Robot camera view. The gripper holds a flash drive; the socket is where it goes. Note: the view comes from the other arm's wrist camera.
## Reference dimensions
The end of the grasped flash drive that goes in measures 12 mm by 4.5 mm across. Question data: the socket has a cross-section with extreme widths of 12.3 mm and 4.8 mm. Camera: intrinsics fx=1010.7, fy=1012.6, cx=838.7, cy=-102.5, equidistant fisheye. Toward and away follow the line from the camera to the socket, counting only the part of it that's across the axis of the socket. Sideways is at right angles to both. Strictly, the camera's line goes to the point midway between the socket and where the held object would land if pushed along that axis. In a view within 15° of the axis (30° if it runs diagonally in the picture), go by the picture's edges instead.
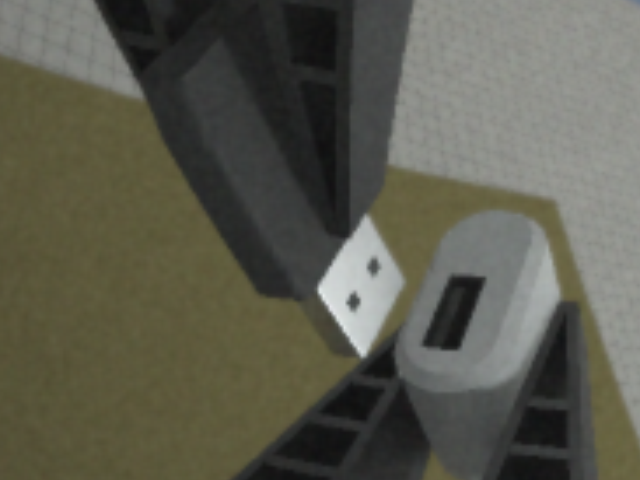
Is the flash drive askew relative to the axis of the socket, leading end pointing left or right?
right
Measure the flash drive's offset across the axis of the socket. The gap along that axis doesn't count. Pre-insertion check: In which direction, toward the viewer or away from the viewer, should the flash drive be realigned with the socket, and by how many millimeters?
Away from the viewer, 2.3 mm
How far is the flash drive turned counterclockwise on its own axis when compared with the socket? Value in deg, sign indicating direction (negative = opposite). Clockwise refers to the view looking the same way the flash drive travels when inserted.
-6
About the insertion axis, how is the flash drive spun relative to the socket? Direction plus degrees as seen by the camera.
CW 6°
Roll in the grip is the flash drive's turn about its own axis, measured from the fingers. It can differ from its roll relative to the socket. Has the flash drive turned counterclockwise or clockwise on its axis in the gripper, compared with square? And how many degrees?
3 deg clockwise
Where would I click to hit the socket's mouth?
x=454, y=311
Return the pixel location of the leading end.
x=370, y=318
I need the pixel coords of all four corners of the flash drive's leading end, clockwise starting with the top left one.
x=375, y=278, x=406, y=281, x=364, y=360, x=332, y=356
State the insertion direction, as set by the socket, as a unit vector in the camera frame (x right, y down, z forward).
[0.00, 0.92, 0.40]
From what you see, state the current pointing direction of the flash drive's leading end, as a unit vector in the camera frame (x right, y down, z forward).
[0.16, 0.89, 0.43]
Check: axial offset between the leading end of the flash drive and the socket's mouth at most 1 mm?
no
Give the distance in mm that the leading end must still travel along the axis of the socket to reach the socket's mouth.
5.1 mm
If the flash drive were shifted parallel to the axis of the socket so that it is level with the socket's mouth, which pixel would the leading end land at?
x=382, y=348
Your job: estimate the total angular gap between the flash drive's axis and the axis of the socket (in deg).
10
